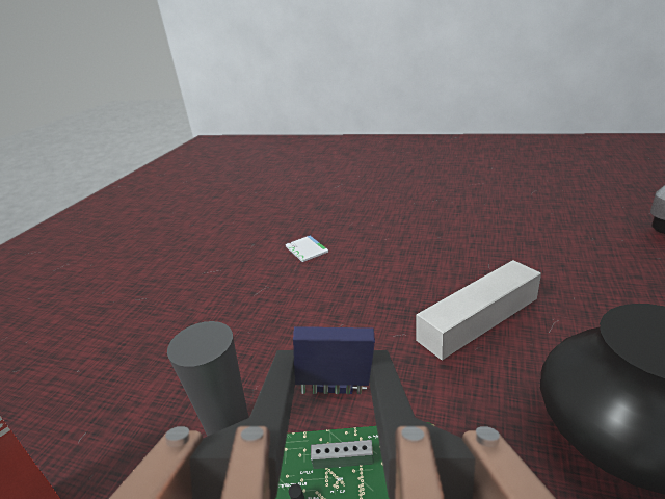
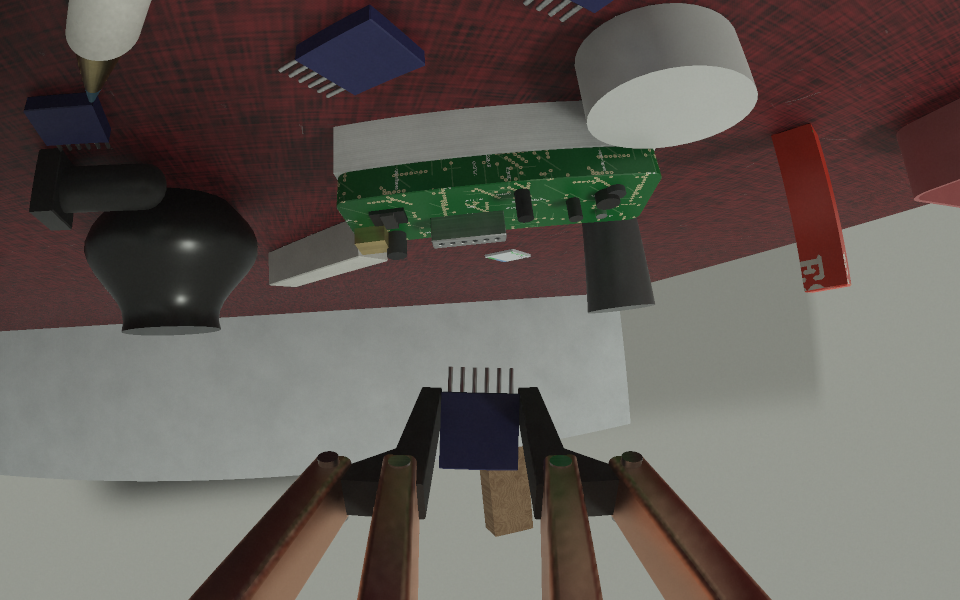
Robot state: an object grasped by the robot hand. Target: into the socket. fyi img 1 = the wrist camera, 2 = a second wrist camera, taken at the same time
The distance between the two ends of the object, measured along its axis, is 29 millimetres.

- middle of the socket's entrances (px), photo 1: [341, 449]
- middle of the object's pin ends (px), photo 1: [331, 392]
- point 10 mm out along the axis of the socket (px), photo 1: [339, 436]
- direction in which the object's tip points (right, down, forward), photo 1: [-0.03, 0.76, 0.65]
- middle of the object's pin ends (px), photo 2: [481, 367]
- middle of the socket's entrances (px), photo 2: [469, 241]
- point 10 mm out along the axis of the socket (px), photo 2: [472, 271]
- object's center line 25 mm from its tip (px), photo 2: [478, 454]
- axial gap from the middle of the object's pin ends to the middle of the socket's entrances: 39.6 mm
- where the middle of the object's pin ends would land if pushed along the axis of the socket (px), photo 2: [469, 241]
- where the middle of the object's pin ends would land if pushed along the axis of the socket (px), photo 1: [341, 449]
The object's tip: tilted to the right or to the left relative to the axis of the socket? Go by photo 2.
right
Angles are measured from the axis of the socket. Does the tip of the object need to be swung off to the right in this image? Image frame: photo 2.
No.
